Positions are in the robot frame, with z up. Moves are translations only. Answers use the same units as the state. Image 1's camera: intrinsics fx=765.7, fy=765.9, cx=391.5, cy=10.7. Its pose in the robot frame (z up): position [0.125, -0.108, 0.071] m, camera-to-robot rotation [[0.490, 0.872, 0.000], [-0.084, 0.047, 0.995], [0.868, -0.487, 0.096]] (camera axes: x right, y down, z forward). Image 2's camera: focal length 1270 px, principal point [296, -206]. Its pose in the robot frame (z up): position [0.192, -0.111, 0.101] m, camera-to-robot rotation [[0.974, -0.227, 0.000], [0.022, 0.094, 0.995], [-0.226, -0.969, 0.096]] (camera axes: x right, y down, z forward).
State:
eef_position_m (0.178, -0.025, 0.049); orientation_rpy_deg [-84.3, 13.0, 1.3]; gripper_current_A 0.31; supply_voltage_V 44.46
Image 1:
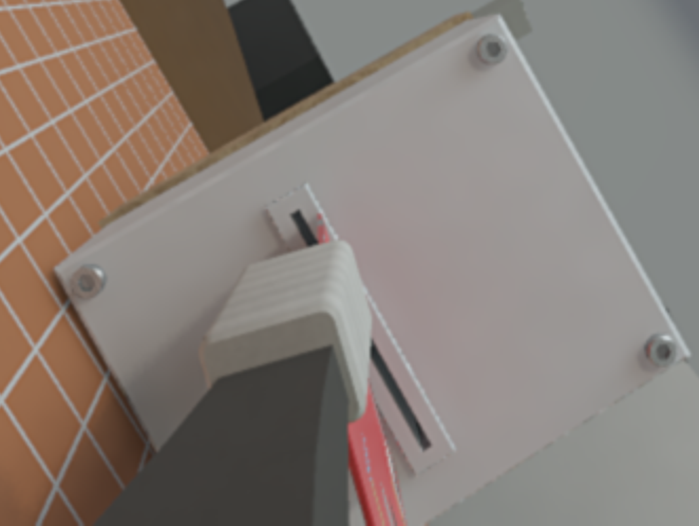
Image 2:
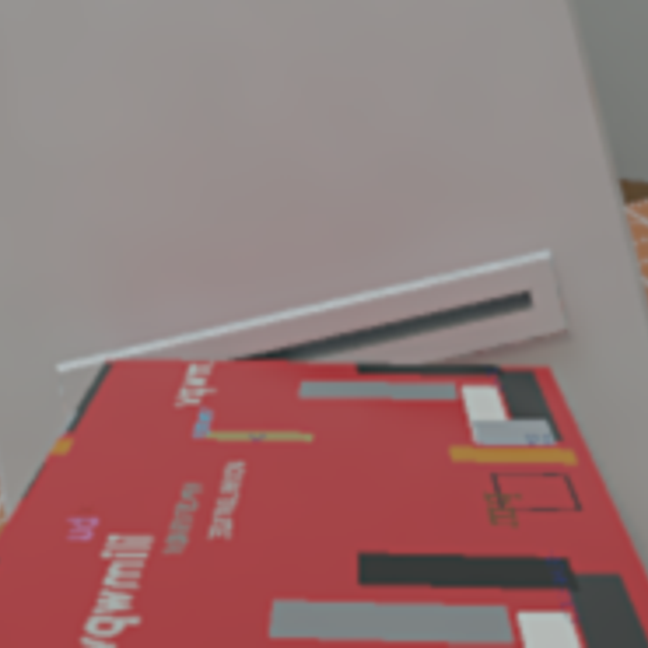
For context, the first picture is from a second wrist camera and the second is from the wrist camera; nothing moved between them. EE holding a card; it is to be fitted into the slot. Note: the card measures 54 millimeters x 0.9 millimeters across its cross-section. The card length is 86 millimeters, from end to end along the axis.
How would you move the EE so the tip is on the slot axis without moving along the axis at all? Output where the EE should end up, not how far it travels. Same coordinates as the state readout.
(0.177, -0.025, 0.051)
